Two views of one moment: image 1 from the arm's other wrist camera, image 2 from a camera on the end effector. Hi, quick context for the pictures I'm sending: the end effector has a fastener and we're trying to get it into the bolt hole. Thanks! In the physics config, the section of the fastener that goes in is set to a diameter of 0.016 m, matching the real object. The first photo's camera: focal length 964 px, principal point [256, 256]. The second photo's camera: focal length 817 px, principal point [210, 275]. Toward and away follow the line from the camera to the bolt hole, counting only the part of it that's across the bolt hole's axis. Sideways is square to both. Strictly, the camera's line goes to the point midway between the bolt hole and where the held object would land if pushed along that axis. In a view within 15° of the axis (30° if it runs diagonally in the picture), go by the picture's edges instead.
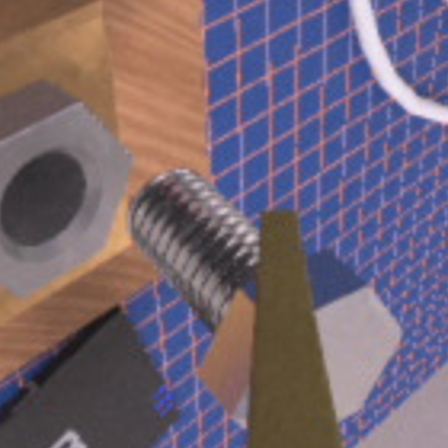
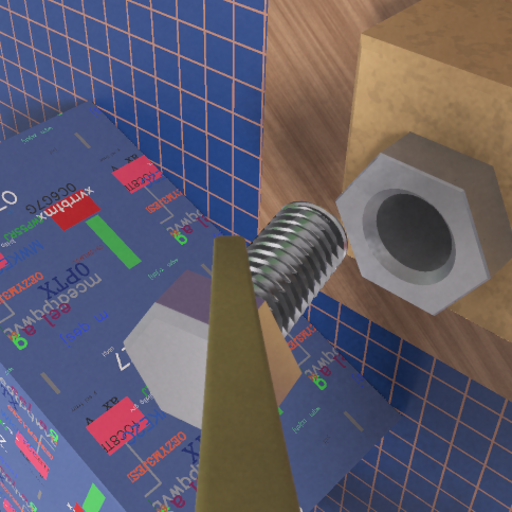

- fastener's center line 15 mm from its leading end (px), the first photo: [214, 259]
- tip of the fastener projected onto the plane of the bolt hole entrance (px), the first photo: [115, 175]
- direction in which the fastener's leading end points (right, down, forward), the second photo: [0.52, -0.56, 0.65]
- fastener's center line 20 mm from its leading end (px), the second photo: [263, 293]
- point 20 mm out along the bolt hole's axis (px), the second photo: [345, 288]
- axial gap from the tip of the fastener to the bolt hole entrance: 0.013 m
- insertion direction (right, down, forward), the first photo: [-0.72, -0.46, 0.53]
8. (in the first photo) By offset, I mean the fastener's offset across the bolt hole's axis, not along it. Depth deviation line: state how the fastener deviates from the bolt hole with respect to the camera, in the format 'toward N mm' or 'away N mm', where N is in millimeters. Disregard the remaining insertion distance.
away 9 mm
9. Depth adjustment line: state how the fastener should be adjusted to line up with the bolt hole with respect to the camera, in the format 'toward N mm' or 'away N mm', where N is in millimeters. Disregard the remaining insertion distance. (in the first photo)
toward 9 mm
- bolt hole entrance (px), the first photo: [51, 205]
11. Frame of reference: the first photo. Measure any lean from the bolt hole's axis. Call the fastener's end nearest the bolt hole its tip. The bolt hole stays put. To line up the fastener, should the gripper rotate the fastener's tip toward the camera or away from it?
Rotate the tip 7° toward the camera.
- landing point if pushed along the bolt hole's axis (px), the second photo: [352, 205]
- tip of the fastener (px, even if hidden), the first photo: [166, 208]
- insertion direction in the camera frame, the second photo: [0.69, -0.48, 0.54]
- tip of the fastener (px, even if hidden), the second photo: [312, 234]
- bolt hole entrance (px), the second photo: [407, 238]
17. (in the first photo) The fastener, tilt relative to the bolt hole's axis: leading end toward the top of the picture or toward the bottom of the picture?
up
